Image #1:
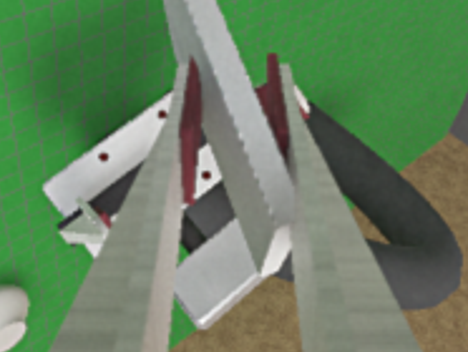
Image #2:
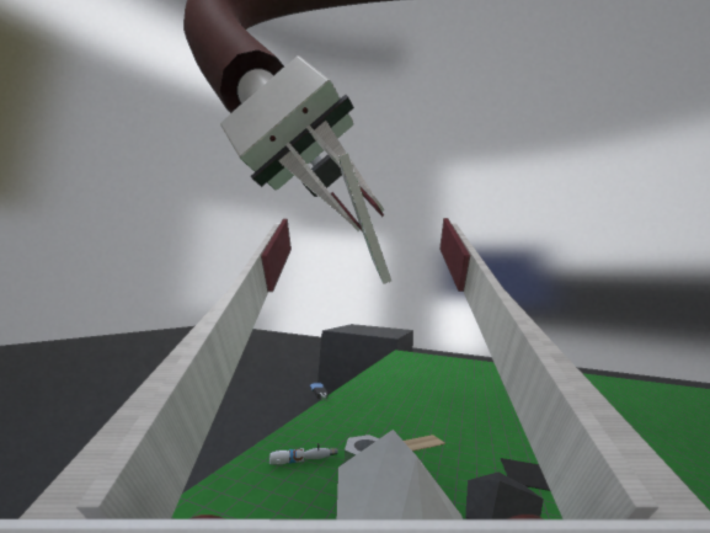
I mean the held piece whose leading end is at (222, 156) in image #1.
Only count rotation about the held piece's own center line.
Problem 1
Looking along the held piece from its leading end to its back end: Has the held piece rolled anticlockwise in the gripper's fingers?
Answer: No

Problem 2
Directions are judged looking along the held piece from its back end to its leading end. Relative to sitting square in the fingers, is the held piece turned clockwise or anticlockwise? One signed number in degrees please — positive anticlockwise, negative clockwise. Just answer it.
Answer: 21

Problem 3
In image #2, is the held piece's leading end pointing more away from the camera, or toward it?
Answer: Toward
